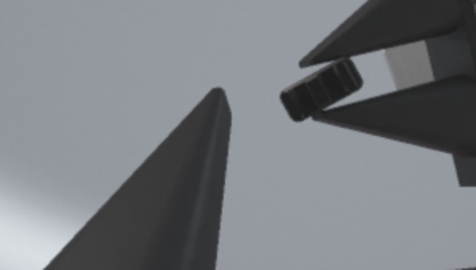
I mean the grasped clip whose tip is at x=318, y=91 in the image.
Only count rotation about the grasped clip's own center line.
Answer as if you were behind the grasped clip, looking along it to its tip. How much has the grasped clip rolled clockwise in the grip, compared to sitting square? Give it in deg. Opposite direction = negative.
15
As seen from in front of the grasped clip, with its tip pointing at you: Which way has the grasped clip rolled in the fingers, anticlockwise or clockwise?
anticlockwise
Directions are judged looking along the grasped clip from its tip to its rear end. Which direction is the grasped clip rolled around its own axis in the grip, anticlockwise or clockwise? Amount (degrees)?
15° anticlockwise
